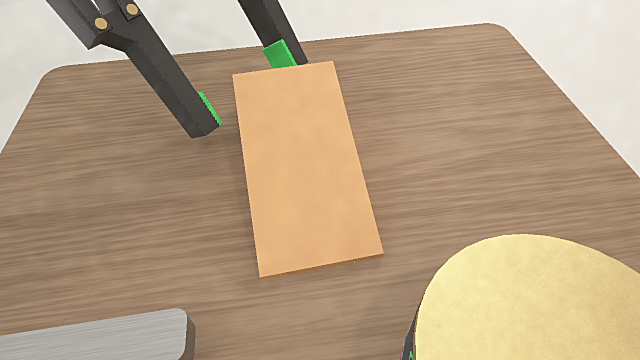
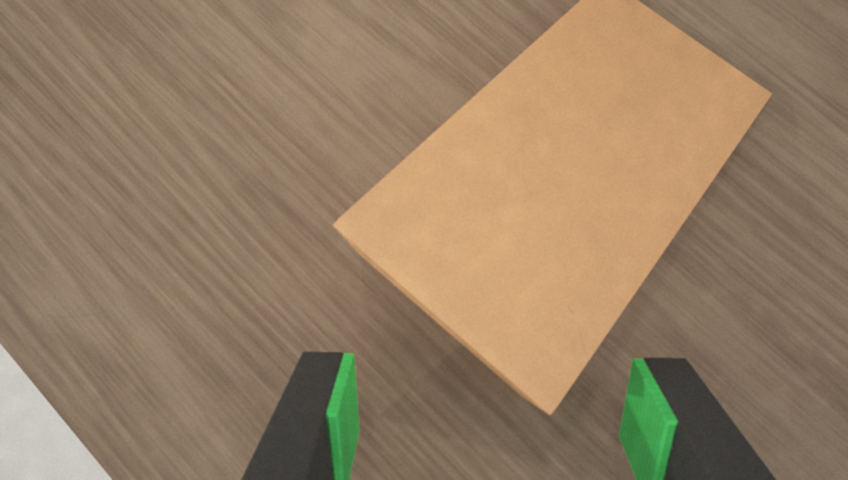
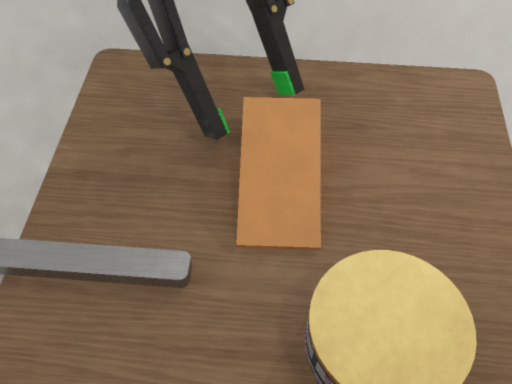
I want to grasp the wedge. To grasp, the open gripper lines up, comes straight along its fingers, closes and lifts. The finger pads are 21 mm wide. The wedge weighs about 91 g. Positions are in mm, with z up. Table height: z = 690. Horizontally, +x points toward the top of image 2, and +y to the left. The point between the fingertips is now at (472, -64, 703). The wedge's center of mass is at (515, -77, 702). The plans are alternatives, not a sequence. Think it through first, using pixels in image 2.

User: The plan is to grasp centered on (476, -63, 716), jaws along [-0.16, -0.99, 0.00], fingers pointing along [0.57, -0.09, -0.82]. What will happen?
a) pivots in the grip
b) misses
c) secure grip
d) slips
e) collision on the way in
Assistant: Open fingertips: (347, 352) and (641, 400)
Their height above the table: 26 mm
Way in: clear.
The fingers overlap it by 9 mm from their tips.
They meet a corner or a slope.
That's too steep for friction to hold.
Answer: d

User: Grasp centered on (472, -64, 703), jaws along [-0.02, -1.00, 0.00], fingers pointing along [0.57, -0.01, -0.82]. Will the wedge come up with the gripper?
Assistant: Open fingertips: (357, 392) and (624, 397)
Their height above the table: 13 mm
Way in: clear.
The fingers overlap it by 17 mm from their tips.
They meet a corner or a slope.
That's too steep for friction to hold.
Answer: No.

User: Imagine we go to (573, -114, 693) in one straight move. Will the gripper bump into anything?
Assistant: Path of the gripper's tip: (489, 395) to (663, 3)
Height above the table: 13 mm to 3 mm
After 18 mm, a finger hits the wedge at (392, 279).
Answer: Yes.
